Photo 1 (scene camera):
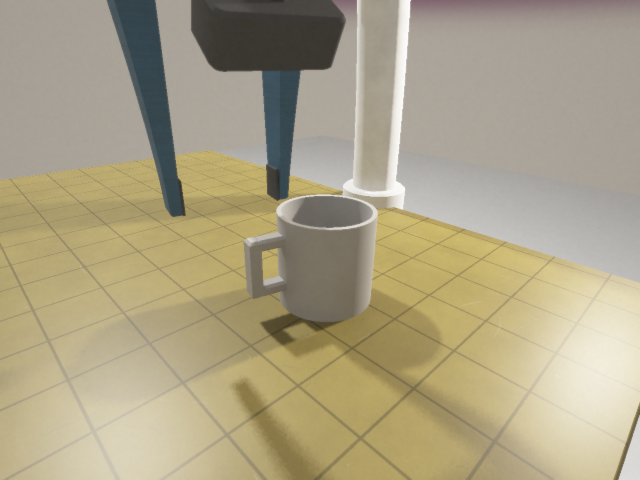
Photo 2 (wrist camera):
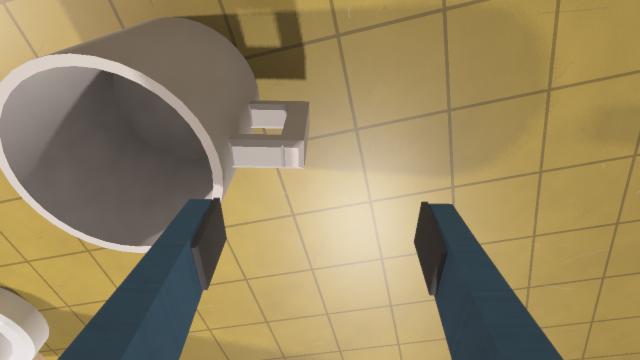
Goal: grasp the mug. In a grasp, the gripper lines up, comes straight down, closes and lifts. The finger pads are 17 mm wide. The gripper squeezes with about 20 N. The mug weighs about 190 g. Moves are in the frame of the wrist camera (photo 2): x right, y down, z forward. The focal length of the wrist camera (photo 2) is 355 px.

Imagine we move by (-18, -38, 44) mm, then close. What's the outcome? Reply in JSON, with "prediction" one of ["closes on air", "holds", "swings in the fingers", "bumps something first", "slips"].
{"prediction": "holds"}

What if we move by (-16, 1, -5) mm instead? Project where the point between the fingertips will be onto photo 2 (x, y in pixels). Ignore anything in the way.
(267, 225)

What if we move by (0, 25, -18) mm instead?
(320, 319)

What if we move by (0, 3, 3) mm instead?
(320, 229)

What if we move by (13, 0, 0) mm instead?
(359, 219)

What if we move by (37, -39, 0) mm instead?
(433, 99)

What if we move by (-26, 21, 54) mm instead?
(264, 251)

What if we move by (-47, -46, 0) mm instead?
(175, 77)

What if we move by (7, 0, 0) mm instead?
(341, 221)
